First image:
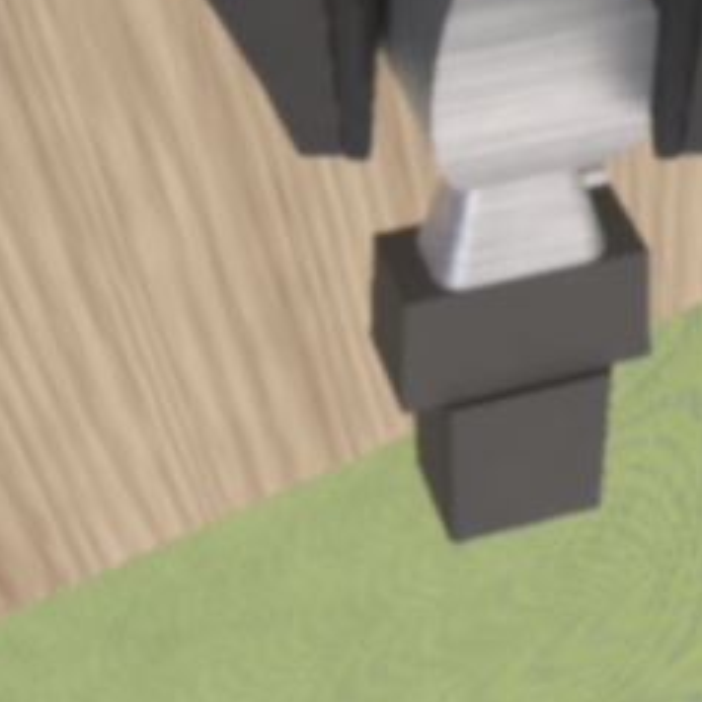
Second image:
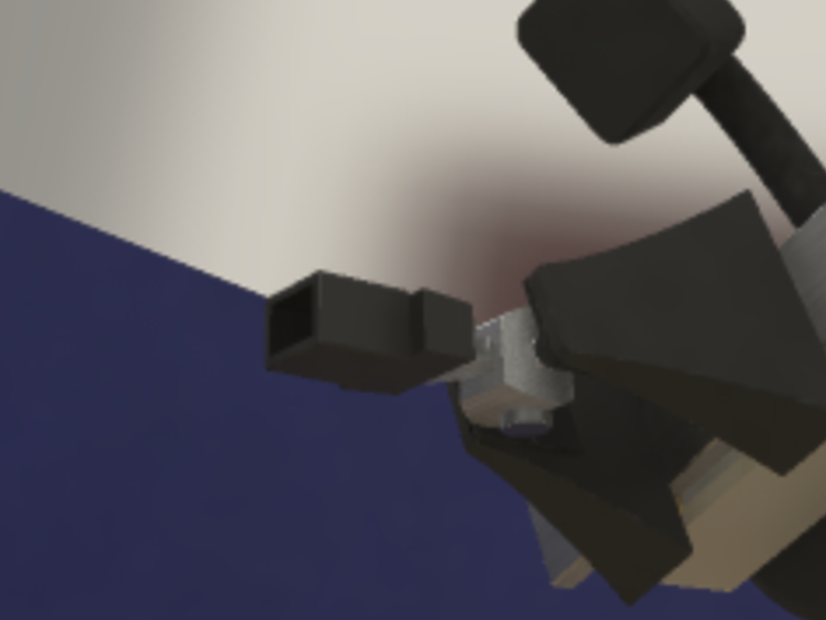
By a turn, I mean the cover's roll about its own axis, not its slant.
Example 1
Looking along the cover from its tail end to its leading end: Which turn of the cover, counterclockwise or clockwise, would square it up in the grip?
Clockwise

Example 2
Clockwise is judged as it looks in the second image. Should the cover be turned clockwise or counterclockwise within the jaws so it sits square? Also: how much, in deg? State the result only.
18 degrees counterclockwise

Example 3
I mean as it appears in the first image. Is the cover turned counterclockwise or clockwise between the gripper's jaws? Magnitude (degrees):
18 degrees counterclockwise

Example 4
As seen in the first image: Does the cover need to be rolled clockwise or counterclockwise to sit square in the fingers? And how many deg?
18 degrees clockwise
